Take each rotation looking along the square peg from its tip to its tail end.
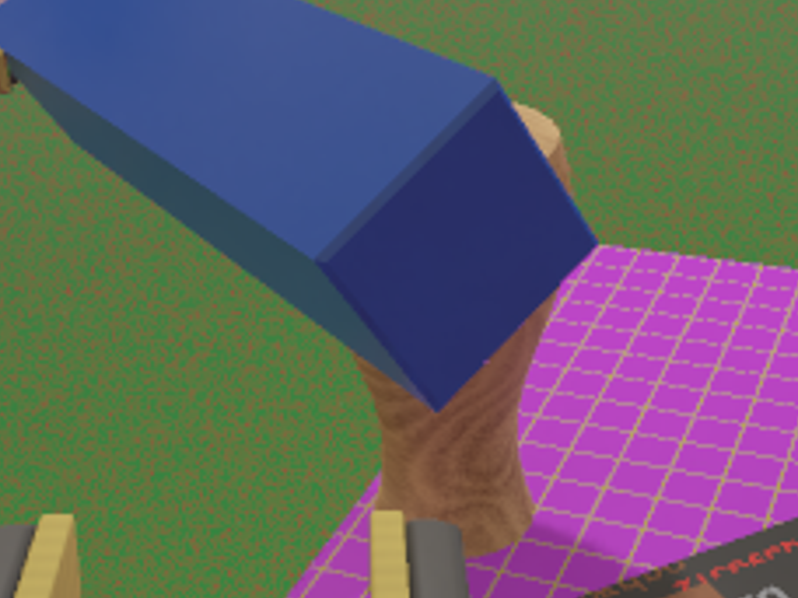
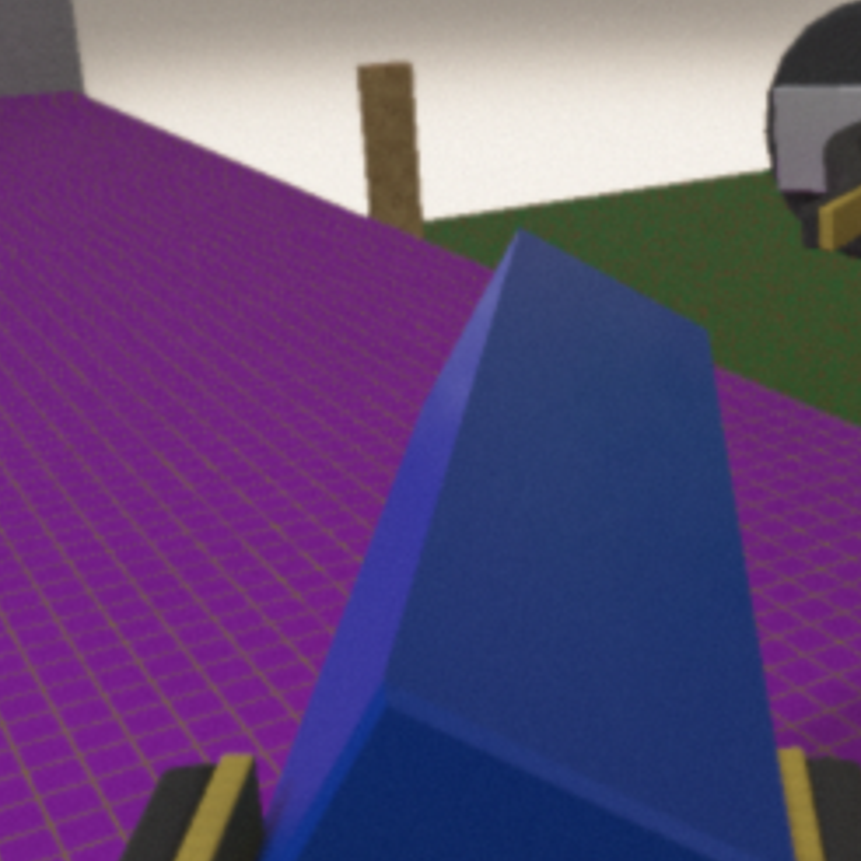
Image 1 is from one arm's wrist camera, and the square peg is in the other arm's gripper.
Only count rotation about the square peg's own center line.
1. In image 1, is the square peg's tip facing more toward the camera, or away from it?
Toward

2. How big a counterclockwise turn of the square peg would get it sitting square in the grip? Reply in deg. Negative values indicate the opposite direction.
-30

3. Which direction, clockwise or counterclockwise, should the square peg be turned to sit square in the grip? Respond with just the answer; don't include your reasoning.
Clockwise
